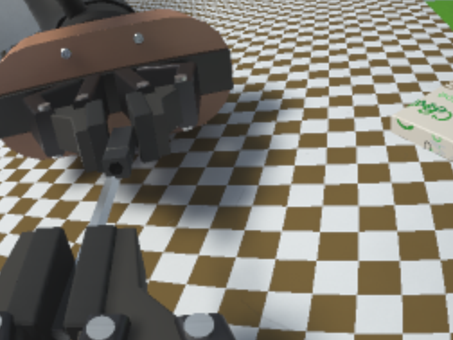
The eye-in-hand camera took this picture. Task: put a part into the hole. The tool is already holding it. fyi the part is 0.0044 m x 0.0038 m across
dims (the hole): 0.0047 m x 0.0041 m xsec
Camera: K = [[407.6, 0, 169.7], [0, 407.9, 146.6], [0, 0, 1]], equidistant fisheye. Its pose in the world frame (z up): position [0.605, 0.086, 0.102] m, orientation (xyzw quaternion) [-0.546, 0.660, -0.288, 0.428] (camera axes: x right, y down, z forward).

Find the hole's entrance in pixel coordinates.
[116, 168]
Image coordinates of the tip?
[112, 182]
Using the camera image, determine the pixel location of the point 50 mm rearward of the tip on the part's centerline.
[61, 331]
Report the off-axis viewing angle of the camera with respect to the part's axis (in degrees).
36 degrees
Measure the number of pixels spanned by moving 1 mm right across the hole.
3.4
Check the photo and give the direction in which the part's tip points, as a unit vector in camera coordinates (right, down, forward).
[0.08, -0.48, 0.87]
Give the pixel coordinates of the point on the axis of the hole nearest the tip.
[112, 182]
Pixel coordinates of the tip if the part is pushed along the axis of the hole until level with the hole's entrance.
[115, 168]
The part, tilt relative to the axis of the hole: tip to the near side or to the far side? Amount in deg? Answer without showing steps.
Near side, 4 degrees
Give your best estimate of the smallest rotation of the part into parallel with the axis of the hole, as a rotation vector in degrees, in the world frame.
[0, 2, 4]
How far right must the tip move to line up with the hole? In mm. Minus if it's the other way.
0.1
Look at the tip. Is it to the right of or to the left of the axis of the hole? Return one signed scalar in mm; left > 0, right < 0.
0.1
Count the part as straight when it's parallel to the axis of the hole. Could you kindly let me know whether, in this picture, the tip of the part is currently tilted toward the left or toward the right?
The tip is tilted toward the right.
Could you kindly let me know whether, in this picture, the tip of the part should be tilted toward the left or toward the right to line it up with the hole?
The tip should be tilted toward the left.
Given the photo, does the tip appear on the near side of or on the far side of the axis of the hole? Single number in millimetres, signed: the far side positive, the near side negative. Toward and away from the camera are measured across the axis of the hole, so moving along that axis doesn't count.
-0.1
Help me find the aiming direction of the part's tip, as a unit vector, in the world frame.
[0.99, -0.11, -0.02]
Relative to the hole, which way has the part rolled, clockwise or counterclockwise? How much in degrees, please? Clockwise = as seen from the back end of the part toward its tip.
Unclear from this view: probably between 1 degree clockwise and 32 degrees counterclockwise. I'd look again from closer, or from another side.
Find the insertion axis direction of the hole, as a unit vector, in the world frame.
[1.00, -0.04, -0.05]
